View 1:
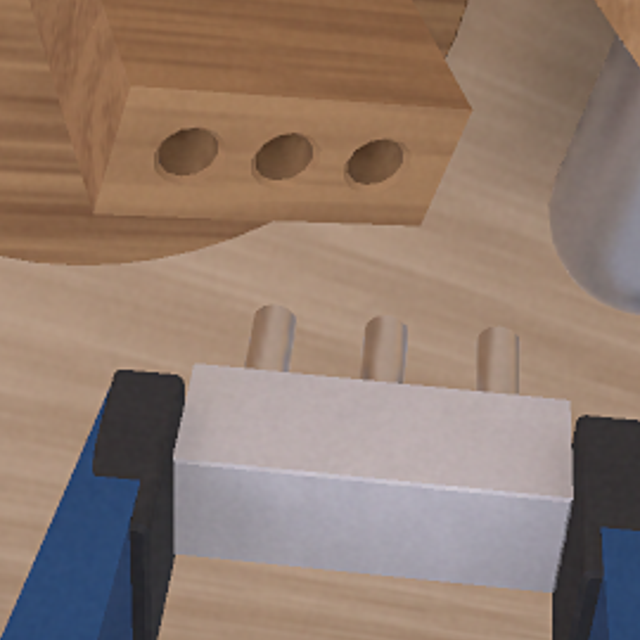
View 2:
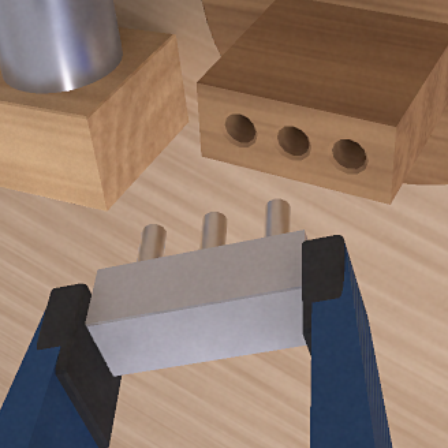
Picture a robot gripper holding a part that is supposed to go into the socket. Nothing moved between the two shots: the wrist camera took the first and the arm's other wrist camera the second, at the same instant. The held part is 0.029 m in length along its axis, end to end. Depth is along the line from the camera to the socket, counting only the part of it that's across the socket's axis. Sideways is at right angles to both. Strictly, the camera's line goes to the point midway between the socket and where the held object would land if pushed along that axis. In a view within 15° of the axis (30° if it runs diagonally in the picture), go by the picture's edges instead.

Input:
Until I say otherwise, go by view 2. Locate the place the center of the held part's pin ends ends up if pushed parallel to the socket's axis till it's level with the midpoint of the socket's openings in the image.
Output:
[277, 140]

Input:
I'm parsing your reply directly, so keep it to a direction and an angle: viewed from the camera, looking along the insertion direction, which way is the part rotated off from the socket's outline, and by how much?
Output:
counterclockwise 15°

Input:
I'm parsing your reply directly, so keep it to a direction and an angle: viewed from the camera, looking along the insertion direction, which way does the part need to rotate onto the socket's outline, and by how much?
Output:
clockwise 15°

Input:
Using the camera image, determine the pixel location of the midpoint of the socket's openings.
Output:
[291, 142]

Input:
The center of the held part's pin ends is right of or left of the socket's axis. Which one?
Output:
left

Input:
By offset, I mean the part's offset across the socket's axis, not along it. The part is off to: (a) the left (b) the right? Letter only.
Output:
a

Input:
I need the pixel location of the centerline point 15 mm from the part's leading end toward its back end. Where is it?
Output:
[209, 276]

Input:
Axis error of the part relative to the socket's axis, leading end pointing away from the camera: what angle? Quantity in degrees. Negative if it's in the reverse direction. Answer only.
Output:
12

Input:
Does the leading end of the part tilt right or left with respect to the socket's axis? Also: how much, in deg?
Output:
left, 20°

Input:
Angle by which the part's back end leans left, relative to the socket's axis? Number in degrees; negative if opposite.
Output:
-20

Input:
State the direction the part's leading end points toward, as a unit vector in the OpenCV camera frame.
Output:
[0.09, -0.61, 0.79]

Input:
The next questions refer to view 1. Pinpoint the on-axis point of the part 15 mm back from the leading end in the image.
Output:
[376, 428]

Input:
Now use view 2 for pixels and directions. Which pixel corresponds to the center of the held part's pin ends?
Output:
[215, 221]

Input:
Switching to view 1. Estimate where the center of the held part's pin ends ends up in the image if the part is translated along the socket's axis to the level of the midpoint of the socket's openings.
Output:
[310, 160]

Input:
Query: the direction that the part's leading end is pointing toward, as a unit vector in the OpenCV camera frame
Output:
[0.09, -0.61, 0.79]

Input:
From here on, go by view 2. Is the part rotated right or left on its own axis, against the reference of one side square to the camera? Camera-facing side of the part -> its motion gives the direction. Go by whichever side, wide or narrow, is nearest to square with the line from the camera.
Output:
left

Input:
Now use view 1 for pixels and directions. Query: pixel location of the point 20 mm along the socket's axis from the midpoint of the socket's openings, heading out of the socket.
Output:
[335, 278]

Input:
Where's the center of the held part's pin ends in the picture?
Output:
[386, 332]

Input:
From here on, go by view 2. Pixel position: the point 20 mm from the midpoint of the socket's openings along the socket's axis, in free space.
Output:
[249, 198]

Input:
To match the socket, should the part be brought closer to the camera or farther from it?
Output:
Closer

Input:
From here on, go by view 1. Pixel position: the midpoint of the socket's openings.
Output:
[286, 161]

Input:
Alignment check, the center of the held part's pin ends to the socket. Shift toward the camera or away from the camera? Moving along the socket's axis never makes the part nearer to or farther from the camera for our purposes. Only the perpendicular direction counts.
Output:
toward

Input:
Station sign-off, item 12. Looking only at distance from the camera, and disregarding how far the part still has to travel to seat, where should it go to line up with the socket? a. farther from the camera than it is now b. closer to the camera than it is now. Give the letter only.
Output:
b
